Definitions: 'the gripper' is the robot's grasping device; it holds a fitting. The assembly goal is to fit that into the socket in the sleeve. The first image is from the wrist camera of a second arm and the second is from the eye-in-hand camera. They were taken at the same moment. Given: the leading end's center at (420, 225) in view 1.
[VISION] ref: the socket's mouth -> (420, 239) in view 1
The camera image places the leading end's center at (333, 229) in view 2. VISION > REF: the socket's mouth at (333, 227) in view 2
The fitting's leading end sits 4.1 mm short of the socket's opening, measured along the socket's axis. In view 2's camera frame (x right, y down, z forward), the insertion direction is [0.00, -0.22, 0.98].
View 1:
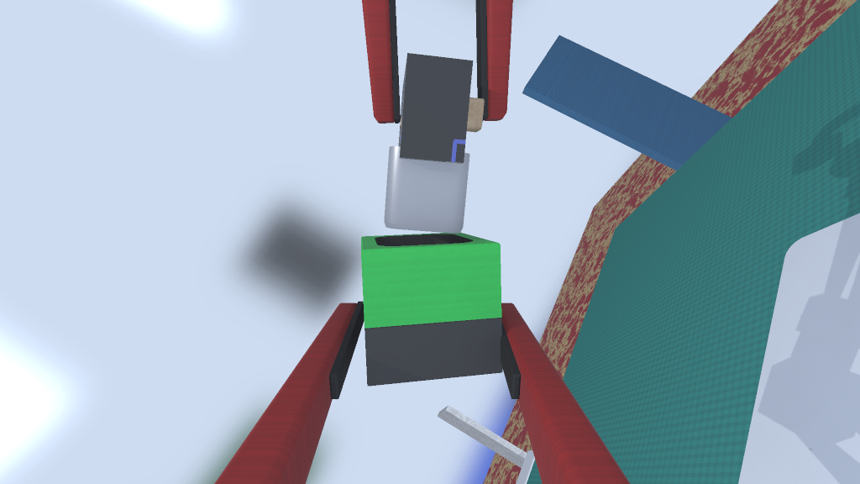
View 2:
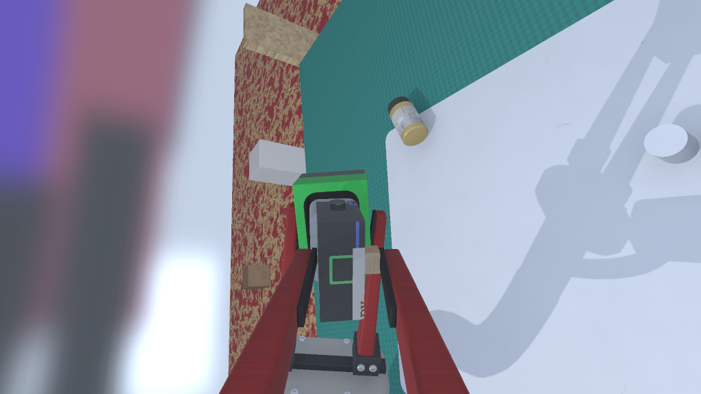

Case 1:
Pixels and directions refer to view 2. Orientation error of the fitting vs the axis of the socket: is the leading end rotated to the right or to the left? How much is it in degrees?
7 deg left

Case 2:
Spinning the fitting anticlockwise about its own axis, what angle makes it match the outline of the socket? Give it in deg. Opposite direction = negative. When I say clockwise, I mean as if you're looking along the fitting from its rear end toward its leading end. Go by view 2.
4

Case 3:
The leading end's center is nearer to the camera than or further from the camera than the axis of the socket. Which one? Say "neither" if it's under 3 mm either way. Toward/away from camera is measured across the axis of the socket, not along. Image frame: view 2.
neither

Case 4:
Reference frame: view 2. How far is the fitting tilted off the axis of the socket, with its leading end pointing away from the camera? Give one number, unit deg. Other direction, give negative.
-2

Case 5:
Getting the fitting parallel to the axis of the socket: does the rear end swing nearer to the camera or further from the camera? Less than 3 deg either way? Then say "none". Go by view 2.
none
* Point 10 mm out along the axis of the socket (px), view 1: (419, 206)
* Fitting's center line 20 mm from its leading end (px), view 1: (425, 159)
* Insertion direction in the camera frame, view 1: [0.03, 1.00, 0.09]
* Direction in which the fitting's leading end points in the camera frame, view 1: [-0.08, 0.99, 0.12]
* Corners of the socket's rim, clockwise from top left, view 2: (304, 195), (356, 191), (361, 258), (311, 261)
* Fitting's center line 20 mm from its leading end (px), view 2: (336, 246)
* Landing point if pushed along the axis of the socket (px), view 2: (333, 226)
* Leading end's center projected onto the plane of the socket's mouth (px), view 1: (421, 239)
